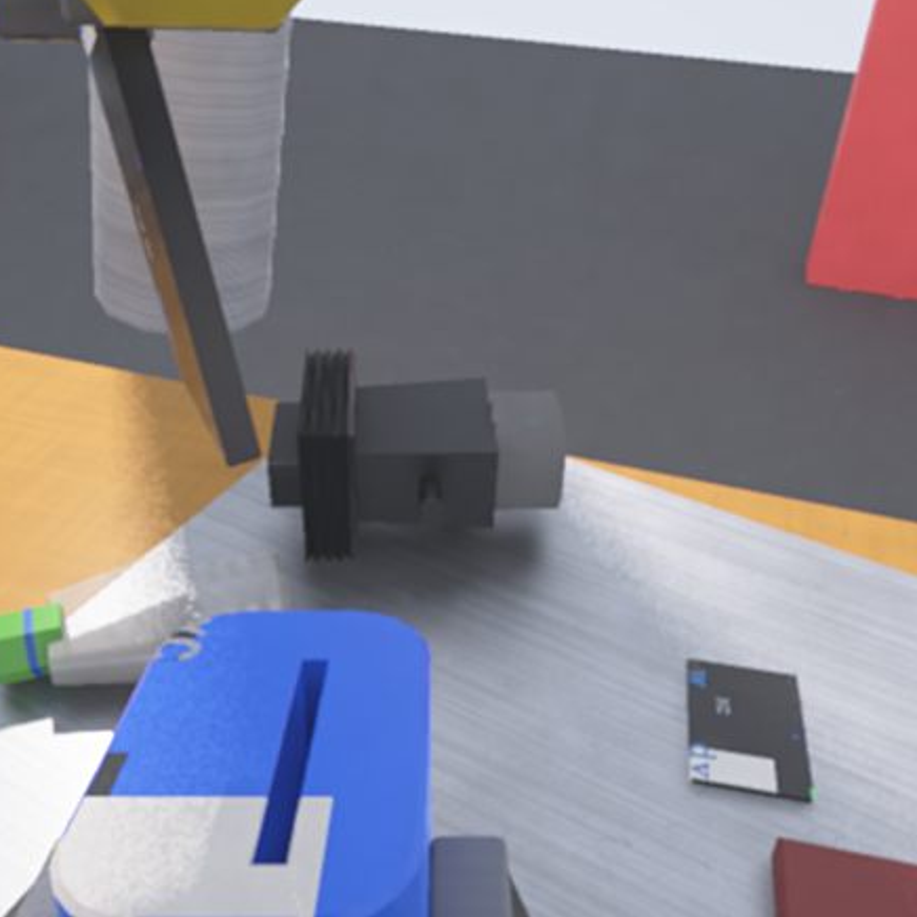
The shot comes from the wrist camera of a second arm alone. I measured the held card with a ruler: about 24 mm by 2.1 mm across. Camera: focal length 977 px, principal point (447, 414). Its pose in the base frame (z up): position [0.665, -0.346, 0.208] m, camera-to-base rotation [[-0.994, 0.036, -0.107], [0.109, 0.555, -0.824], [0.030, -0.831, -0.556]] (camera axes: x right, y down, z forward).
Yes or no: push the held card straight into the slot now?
No. Tilt the held card's back end 11° right, pivoting on its leading end. Turn it 21° clockwise, as seen from its back end. Move the held card 4.0 mm right and 1.2 mm toward the camera. Then slide it straight in.

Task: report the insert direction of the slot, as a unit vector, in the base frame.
[0.00, 0.26, -0.97]

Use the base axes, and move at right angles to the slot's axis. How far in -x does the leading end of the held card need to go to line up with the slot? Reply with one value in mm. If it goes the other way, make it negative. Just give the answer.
4.1

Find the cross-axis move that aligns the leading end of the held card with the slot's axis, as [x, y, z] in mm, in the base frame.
[-4.1, 0.8, 0.2]
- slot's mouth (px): (295, 744)
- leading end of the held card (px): (216, 413)
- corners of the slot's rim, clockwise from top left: (302, 657), (329, 657), (286, 863), (250, 863)
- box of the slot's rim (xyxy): [250, 657, 329, 863]
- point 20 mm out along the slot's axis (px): (281, 510)
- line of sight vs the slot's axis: 53°
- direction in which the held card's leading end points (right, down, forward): [0.18, 0.93, 0.33]
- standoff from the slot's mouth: 27.2 mm
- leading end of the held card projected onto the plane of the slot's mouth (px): (242, 741)
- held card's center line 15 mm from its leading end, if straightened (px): (198, 192)
